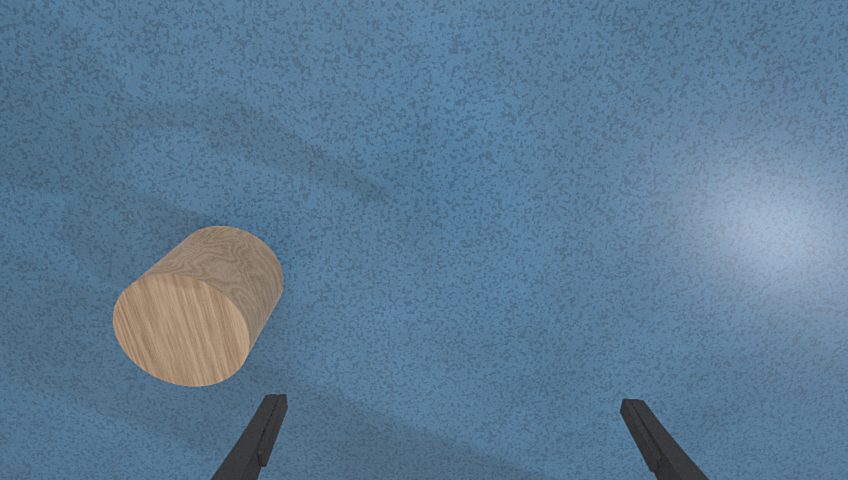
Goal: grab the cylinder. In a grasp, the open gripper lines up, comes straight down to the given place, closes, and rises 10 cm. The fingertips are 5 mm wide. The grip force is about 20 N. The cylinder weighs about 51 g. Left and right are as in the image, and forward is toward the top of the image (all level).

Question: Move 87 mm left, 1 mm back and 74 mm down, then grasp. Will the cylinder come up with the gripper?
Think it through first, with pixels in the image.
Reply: Open fingertips: [132, 278] and [352, 282]
Their height above the table: 10 mm
Way in: clear.
The fingers overlap it by 35 mm from their tips.
Width at the pads: 48 mm
Once gripped, the pads press on it head-on.
Weight: about 51 g
Center of mass: [208, 301], 3 mm horizontally from the middle of where it's gripped
The pads can hold that.
Answer: Yes.
